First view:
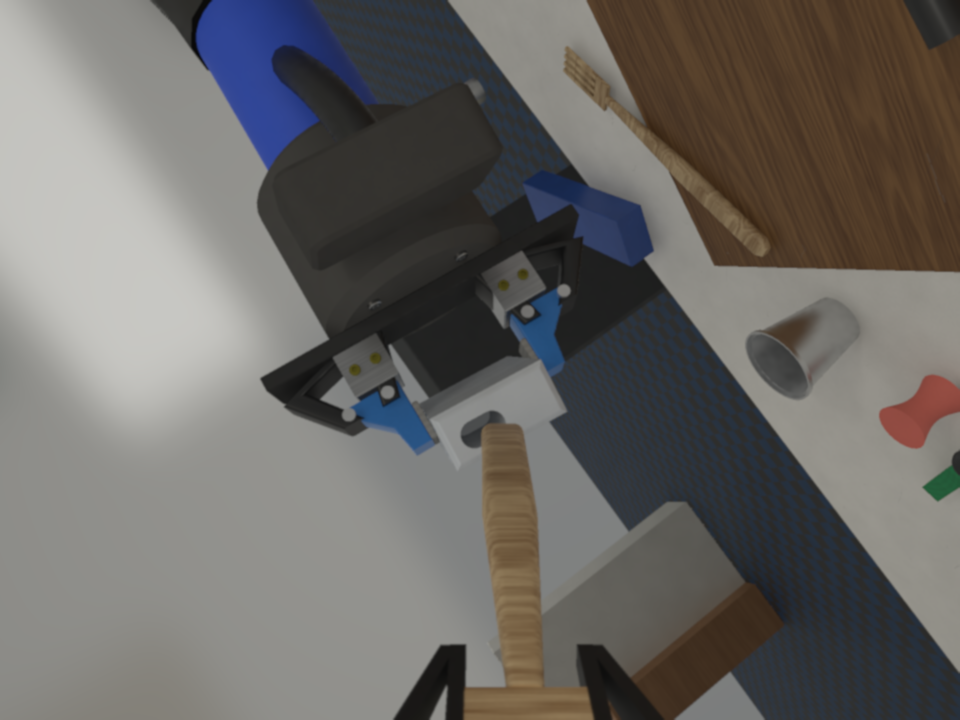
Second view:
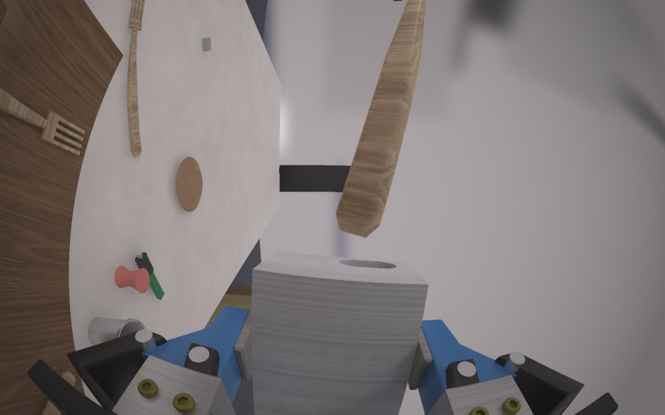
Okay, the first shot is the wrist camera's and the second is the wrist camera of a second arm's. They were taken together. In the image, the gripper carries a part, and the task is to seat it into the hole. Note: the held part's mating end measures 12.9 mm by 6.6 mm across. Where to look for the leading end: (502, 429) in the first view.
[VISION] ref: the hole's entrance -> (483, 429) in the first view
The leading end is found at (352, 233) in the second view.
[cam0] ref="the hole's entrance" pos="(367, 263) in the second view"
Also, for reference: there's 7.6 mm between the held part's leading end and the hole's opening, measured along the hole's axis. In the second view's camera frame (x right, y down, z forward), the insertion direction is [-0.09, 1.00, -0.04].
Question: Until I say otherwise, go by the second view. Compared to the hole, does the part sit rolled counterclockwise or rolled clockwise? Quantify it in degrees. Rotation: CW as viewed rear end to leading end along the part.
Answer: Clockwise, 27 degrees

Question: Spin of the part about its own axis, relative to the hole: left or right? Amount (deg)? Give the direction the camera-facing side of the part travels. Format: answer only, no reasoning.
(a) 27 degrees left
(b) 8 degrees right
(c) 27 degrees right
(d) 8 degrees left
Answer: a

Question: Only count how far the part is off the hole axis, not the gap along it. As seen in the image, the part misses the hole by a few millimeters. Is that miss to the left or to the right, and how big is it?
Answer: To the left, 4.8 mm

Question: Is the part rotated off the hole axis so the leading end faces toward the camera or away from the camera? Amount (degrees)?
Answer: Toward, 9 degrees

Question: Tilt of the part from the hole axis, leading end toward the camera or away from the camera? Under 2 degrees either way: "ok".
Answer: Toward

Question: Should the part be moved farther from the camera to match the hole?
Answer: No

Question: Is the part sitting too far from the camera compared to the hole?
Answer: Yes

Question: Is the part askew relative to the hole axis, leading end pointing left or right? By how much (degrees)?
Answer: Left, 12 degrees

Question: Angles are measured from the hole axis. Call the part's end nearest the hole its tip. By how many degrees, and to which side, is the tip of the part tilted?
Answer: 12° to the left
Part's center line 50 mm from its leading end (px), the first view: (508, 494)
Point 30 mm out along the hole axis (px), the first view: (498, 441)
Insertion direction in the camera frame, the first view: [-0.14, -0.02, 0.99]
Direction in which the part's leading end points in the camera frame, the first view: [0.00, -0.23, 0.97]
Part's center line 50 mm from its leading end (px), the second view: (396, 84)
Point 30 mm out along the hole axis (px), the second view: (377, 152)
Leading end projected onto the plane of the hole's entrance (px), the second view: (349, 261)
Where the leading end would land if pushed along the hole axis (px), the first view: (498, 426)

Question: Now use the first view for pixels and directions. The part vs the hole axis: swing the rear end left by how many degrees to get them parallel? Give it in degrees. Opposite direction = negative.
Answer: -8

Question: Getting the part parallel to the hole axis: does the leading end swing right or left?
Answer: Left
